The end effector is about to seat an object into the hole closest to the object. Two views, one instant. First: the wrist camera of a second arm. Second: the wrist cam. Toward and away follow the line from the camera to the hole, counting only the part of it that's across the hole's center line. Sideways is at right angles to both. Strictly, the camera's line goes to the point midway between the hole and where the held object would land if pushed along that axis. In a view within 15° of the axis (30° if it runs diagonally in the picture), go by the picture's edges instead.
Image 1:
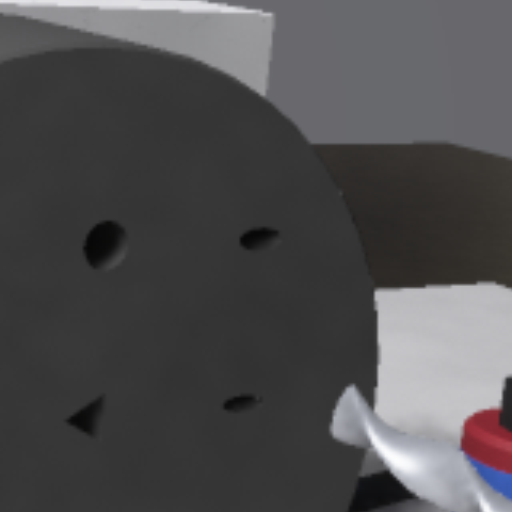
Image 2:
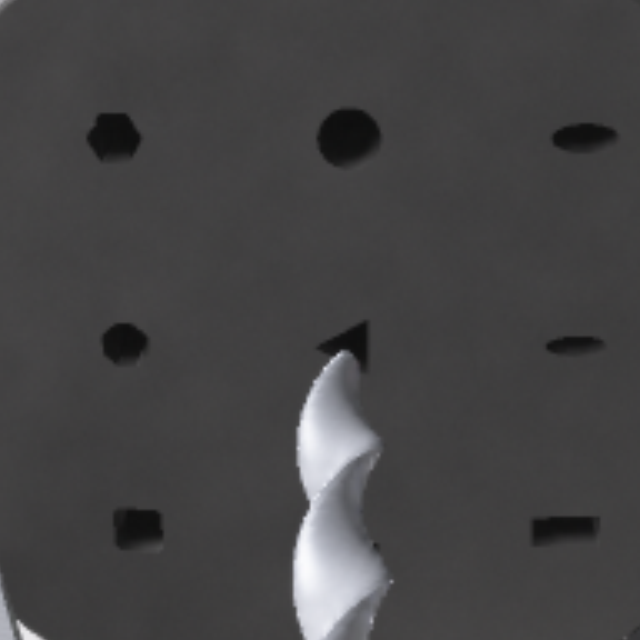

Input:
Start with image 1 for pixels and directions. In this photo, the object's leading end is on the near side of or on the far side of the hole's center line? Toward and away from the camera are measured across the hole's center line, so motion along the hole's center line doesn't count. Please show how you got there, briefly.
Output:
Image 1: leading end at [344, 412], hole at [106, 245]
Image 2: leading end at [340, 385], hole at [349, 138]
Let g be the gap along the axis, d the offset away from image 1's camera, and s the offset downward in image 1
s ≈ 6.7 mm
In image 1 it looks 40.3 mm out along the axis: 0.56 g + 0.83 d - 0.02 s = 40.3
In image 2 it looks 0.5 mm across the axis (right is positive): 0.93 d - 0.36 s = 0.5
Solving: g = 67.6 mm, d = 3.1 mm
Answer: far side
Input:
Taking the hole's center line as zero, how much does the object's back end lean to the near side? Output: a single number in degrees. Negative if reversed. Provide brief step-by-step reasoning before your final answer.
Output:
If it were straight, the object would be seen about 45° from end-on
It's seen about 48° from end-on
Its back end leans 48 - 45 = 3° to the far side, so its leading end points to the near side
Answer: -3
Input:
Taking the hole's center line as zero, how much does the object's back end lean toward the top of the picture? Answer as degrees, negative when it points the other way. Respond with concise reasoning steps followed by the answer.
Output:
Leading end at [344, 412]
20 mm back along its center line: [445, 476]
If it were straight, that would be at [444, 464]
The difference has a component of 10.3 px toward the bottom of the picture
At about 7.71 px/mm, that's 10.3 / 7.71 = 1.3 mm
Its back end leans asin(1.3 / 20) = 4° that way, so its leading end points toward the top of the picture
Answer: -4
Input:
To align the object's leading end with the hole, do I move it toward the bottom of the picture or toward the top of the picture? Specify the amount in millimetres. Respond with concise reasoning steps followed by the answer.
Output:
Leading end at [344, 412], hole at [106, 245]
Gap along the axis ≈ 67.1 mm
Pushed straight in, it lands at [102, 285]
Its miss has a component of 37.2 px toward the bottom of the picture
Scale that way ≈ 5.56 px/mm
Offset = 37.2 / 5.56 = 6.7 mm
Answer: 6.7 mm up
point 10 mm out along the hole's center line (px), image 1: [135, 259]
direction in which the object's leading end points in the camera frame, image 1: [-0.45, -0.26, 0.86]
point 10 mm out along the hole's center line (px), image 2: [348, 158]
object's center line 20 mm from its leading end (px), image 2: [341, 495]
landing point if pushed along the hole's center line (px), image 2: [350, 188]
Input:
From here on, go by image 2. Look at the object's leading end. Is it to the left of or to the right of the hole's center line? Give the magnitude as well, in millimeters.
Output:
0.5 mm right
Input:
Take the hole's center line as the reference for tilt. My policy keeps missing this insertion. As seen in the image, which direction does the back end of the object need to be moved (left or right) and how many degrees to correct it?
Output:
Left, 2 degrees
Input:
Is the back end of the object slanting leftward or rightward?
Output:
It slants rightward.
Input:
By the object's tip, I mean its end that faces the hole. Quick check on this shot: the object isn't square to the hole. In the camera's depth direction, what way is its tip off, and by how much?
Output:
Toward the camera, 5°
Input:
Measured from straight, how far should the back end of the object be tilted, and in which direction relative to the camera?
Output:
5°, toward the camera
